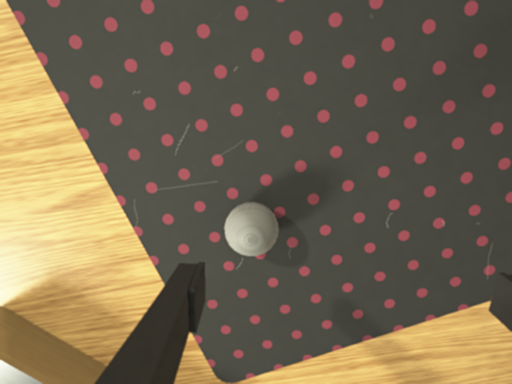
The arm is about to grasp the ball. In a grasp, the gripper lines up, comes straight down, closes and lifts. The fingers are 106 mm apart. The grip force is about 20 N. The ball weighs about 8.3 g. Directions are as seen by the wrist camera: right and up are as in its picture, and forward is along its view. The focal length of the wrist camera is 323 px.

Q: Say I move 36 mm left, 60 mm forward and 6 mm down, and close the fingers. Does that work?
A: No.
